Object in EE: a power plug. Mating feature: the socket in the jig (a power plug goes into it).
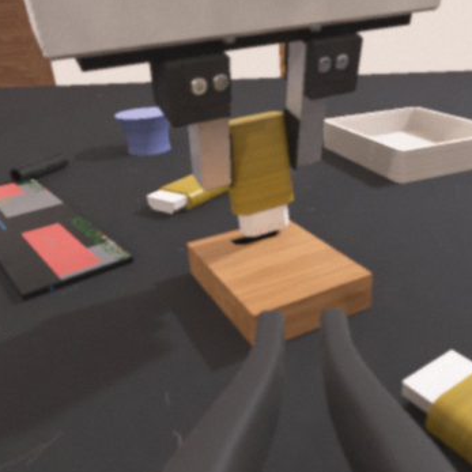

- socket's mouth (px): (256, 237)
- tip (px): (266, 229)
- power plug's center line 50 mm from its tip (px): (251, 123)
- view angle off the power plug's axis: 67 degrees
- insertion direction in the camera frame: [0.04, 0.91, 0.42]
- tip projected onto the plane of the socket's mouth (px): (267, 234)
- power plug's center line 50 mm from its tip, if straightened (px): (259, 123)

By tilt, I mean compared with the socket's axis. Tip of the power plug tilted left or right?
Right

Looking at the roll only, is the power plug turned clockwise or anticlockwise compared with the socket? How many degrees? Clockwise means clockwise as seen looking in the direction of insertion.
clockwise, 2 degrees

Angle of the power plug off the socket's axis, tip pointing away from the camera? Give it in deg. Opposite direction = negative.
-1

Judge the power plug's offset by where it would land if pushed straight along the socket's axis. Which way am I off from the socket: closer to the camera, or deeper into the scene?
Deeper into the scene.

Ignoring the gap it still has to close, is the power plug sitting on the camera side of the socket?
No
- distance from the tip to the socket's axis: 6 mm
